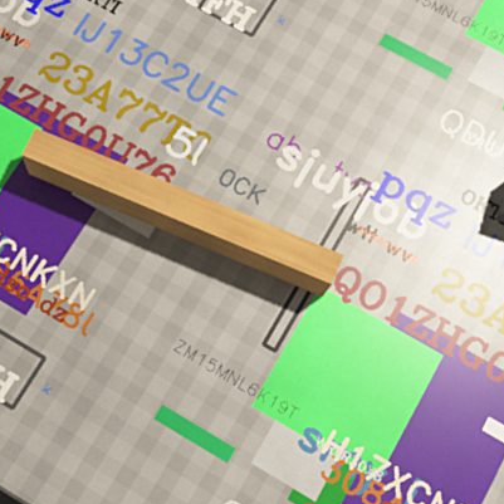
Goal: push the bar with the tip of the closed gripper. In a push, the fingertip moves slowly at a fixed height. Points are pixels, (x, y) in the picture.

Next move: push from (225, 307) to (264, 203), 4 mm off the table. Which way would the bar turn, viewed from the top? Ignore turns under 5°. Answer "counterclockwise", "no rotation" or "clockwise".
counterclockwise
